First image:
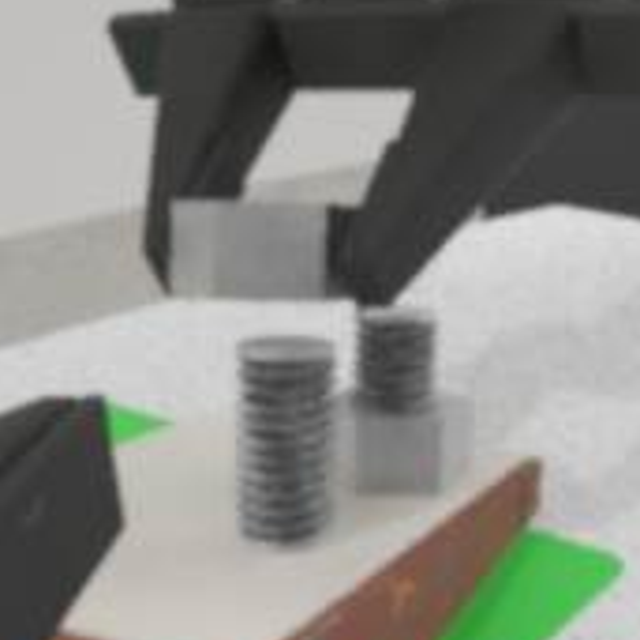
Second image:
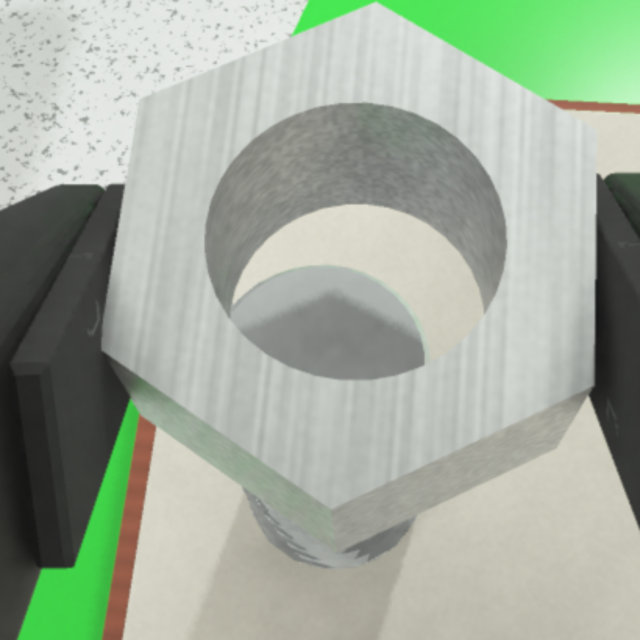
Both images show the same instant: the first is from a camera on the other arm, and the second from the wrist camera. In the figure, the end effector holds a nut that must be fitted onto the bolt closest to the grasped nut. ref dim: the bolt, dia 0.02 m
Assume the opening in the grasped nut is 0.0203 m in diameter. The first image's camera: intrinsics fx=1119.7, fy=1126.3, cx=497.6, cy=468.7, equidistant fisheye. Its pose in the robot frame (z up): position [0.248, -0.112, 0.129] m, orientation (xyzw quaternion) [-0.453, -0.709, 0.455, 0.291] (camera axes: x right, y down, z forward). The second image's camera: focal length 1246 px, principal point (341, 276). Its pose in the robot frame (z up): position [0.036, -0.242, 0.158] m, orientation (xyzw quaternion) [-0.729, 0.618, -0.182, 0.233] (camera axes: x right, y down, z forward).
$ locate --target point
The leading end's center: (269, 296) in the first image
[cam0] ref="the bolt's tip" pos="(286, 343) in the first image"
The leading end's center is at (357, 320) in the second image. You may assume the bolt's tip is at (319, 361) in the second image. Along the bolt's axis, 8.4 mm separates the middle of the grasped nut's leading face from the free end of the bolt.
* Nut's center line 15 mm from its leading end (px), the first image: (272, 214)
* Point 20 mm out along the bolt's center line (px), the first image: (288, 234)
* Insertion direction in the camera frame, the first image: [-0.05, 0.96, 0.28]
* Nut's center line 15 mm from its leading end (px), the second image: (355, 246)
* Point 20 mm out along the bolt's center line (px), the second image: (304, 257)
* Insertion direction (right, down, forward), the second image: [0.04, 0.43, 0.90]
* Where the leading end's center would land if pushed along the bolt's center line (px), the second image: (359, 359)
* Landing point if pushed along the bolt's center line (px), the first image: (269, 341)
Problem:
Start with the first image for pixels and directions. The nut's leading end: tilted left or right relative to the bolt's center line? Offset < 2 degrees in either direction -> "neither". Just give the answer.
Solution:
neither
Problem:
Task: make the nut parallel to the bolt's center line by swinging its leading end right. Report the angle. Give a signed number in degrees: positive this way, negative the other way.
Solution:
0.9
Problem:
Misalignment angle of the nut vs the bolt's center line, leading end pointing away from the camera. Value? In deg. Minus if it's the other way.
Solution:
-4.3
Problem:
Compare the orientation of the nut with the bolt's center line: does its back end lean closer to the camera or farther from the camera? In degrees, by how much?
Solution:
Farther, 4.3 degrees
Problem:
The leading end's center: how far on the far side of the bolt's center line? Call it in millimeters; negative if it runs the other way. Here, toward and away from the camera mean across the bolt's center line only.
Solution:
1.4
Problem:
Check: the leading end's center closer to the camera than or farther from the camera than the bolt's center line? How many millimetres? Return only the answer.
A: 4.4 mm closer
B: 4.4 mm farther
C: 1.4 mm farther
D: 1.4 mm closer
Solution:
C
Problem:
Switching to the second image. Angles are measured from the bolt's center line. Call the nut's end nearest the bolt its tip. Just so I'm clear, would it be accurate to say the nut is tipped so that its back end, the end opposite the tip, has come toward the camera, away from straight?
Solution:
Yes
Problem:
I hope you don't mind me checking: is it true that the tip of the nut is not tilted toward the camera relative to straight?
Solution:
Yes
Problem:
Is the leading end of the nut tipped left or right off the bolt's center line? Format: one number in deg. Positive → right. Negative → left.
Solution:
-0.6
